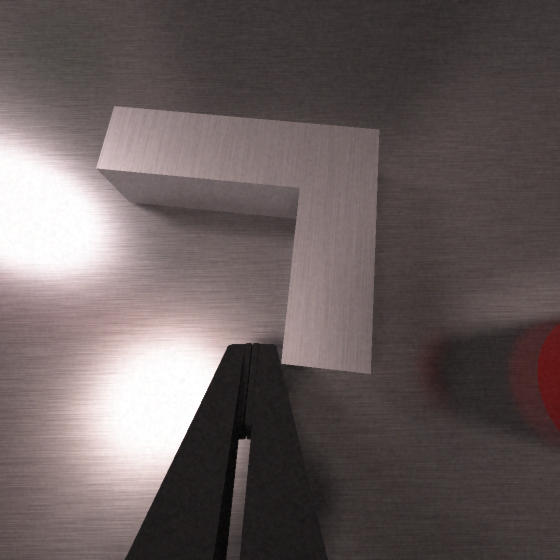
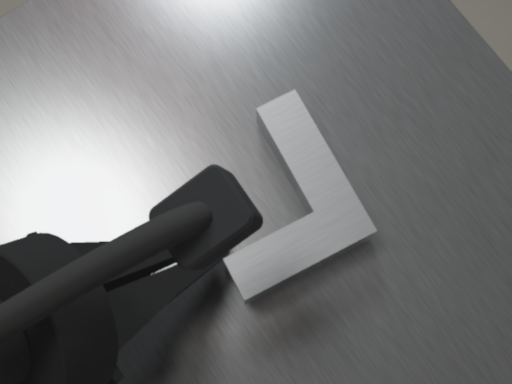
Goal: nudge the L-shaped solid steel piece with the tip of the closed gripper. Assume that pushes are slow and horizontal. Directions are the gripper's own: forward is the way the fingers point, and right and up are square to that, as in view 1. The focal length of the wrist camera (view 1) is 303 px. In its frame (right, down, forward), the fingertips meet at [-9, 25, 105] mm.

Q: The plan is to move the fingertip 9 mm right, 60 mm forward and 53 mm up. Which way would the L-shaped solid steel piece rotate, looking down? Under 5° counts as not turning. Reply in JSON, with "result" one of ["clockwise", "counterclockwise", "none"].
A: {"result": "none"}

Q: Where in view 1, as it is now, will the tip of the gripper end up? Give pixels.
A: [279, 151]

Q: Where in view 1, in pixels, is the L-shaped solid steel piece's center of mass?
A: [273, 208]

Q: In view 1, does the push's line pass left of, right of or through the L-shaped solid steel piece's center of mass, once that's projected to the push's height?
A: Through it

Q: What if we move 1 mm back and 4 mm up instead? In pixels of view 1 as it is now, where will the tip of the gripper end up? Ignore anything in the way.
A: [252, 344]
